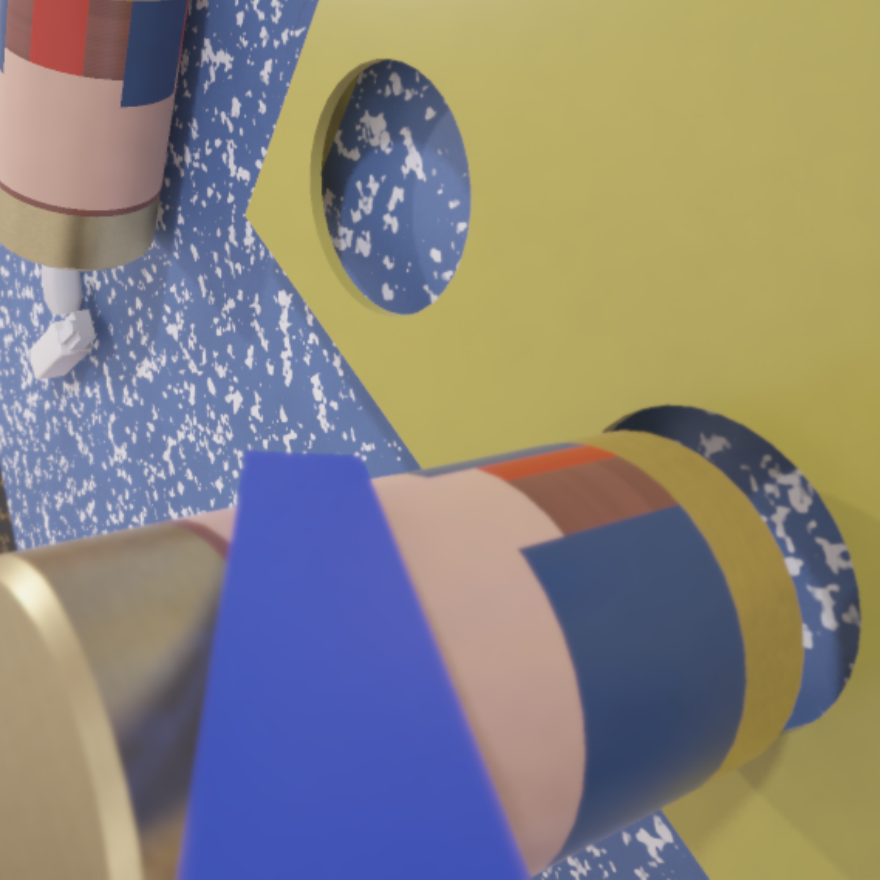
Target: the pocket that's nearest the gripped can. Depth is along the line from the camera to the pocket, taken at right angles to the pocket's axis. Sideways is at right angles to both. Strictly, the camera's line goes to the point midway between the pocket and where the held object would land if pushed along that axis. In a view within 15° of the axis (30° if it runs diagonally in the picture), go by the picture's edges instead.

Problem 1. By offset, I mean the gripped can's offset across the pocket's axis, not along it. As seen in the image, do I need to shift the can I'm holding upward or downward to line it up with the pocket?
upward
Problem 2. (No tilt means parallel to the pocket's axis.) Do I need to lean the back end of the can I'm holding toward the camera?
No.
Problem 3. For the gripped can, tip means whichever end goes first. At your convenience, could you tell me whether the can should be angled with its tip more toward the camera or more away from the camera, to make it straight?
Toward
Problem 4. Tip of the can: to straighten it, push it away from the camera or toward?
Toward
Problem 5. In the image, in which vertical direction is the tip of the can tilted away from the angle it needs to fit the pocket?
Down
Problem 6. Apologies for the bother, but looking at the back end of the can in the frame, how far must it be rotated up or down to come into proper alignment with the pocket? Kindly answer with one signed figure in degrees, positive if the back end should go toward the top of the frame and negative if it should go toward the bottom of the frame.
-3°
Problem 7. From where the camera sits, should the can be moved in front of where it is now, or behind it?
behind
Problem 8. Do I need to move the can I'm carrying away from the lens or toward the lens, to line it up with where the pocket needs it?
I need to move it away from the lens.
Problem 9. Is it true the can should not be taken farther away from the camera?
No
